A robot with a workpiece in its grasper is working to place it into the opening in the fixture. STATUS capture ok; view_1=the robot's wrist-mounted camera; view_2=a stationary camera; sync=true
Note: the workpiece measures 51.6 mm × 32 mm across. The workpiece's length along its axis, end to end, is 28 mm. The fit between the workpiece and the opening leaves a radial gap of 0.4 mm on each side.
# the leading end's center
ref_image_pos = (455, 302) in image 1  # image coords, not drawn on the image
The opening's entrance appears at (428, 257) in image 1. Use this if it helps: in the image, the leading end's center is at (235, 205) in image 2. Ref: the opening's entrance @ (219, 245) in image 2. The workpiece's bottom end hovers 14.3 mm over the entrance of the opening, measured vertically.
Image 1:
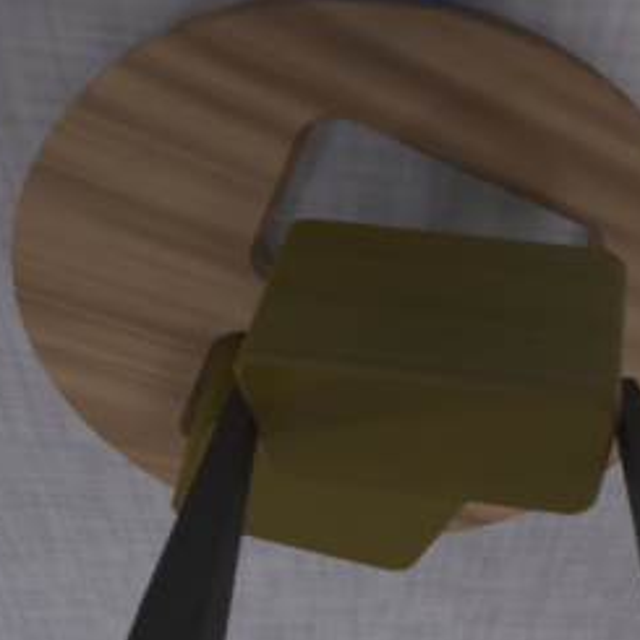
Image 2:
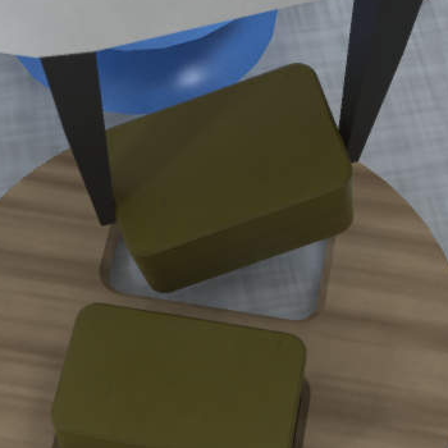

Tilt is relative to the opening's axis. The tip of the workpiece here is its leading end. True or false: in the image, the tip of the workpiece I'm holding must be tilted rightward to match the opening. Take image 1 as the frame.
False
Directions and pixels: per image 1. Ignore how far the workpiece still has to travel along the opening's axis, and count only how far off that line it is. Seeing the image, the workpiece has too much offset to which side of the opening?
The right
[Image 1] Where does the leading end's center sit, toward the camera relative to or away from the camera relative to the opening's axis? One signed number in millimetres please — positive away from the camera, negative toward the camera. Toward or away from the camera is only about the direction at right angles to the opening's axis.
-1
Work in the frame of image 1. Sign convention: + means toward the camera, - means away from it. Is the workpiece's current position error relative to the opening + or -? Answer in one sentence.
The error is +.
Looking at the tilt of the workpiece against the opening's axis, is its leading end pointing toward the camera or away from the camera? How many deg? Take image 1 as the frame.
Toward, 9°
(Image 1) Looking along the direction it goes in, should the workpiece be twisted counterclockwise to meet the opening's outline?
No.
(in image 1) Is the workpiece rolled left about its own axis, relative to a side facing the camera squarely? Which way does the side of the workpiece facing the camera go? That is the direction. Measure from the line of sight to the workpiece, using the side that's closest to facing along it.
Yes
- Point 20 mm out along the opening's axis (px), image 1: (429, 332)
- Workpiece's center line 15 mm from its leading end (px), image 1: (440, 376)
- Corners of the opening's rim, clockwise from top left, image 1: (319, 113), (606, 242), (511, 366), (253, 272)
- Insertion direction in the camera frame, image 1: [-0.04, -0.73, 0.69]
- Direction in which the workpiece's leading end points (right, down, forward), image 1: [0.15, -0.81, 0.56]
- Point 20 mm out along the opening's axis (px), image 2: (220, 200)
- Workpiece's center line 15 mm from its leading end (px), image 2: (227, 179)
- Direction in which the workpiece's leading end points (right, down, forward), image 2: [0.13, 0.26, 0.96]
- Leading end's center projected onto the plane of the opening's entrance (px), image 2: (234, 237)
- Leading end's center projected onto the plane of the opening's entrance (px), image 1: (452, 250)
